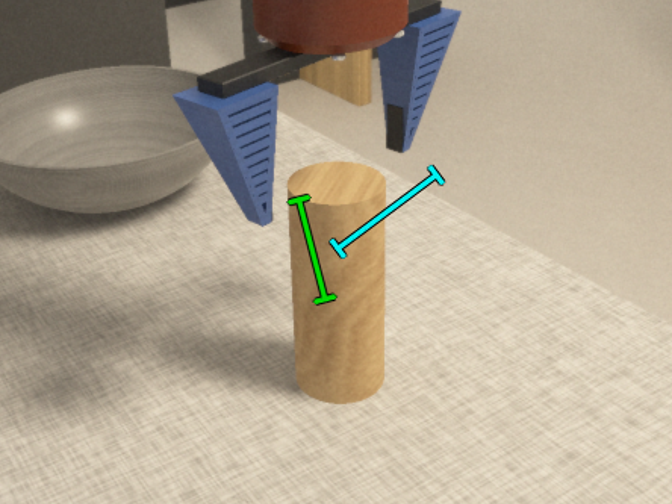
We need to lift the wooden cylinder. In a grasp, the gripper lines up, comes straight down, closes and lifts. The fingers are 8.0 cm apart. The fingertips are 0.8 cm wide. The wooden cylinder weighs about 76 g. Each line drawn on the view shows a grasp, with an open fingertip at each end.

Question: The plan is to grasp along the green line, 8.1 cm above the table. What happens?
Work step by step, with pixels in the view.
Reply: Open fingertips: (299, 199) and (324, 299)
Way in: clear.
The fingers overlap it by 1.7 cm from their tips.
They only catch its edge, so the first finger pushes it aside.
Answer: A finger catches its edge, and pushes it aside.
